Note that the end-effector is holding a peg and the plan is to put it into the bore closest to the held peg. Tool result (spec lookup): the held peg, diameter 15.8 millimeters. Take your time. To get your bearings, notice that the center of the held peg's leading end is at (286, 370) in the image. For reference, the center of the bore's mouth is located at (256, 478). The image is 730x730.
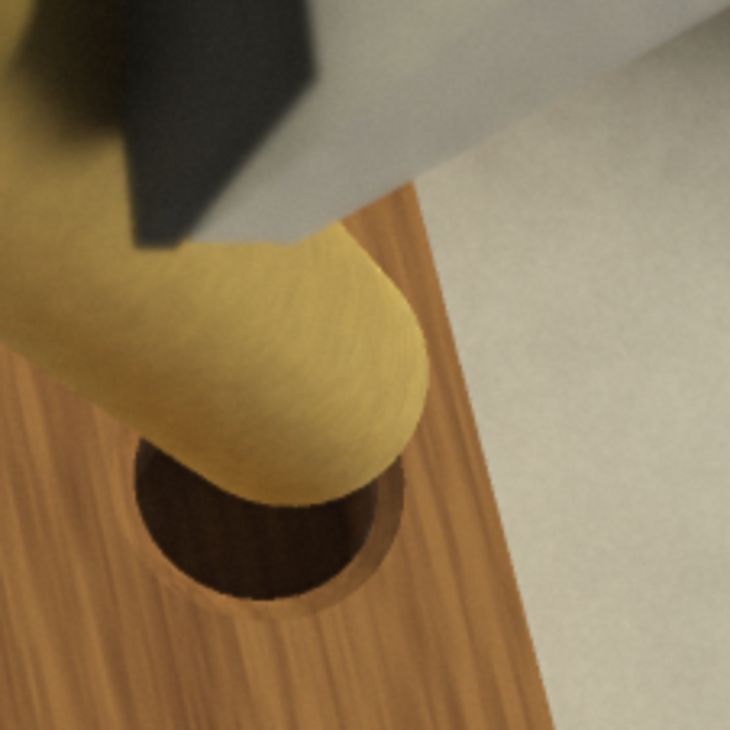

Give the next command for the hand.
Tilt the peg's back end 15° right, pivoting on its tip. Shift the peg 0.0009 m toward the bottom of the picture. Then slide it straight in.
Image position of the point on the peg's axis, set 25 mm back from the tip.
(187, 283)
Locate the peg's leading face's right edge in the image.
(427, 357)
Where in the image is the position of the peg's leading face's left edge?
(151, 382)
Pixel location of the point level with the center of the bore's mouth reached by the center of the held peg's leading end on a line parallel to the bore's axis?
(253, 464)
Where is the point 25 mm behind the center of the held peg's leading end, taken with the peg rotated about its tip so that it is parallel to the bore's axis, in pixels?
(318, 279)
